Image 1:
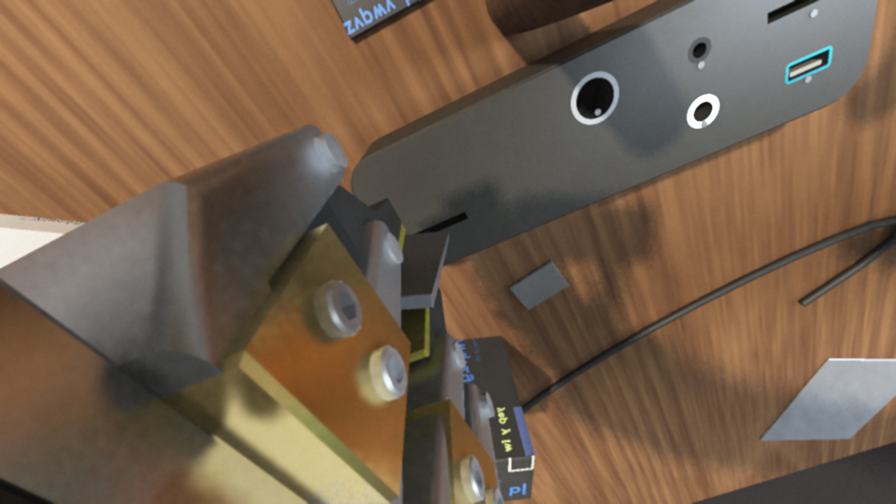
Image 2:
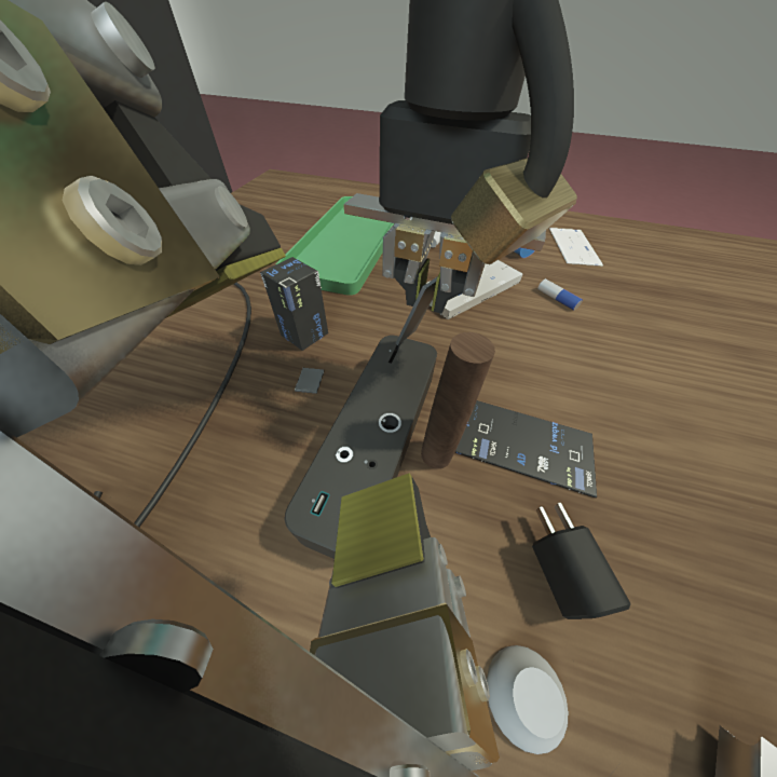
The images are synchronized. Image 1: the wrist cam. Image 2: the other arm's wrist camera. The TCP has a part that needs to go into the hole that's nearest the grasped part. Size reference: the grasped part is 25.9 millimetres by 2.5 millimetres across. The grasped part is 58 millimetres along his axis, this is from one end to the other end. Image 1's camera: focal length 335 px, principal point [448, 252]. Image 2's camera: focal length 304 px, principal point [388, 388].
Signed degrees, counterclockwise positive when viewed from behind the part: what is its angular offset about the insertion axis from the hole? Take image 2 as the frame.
-18
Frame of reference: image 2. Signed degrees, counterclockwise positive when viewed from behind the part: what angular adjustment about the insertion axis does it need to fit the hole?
+18
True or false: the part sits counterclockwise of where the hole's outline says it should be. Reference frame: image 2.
False.
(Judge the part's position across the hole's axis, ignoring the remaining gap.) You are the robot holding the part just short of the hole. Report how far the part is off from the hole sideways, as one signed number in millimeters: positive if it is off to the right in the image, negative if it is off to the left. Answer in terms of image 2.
+8.0 mm
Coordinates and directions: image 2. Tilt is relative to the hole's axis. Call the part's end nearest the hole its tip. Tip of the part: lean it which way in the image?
Right
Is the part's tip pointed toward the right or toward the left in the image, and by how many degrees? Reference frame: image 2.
Toward the left, 15°
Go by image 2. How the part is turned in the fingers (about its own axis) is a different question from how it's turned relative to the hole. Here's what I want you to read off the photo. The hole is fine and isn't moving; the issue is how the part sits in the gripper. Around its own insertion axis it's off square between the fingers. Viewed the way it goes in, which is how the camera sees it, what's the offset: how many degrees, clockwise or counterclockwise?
18 degrees clockwise
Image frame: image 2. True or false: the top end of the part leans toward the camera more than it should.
True
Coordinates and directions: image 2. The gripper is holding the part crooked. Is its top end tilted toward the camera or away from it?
toward
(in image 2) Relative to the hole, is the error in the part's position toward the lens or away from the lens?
Away from the lens
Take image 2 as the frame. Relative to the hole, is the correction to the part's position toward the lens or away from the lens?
Toward the lens
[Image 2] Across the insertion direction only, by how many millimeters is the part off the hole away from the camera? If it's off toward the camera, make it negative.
+4.2 mm
